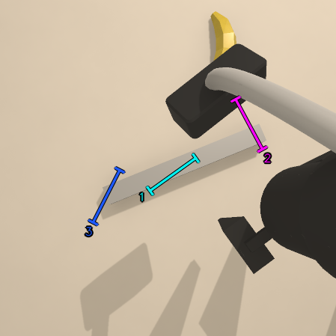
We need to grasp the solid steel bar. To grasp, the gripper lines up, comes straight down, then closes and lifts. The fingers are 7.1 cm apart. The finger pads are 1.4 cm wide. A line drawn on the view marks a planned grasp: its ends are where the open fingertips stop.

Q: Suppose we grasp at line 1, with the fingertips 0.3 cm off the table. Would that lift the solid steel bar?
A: No.
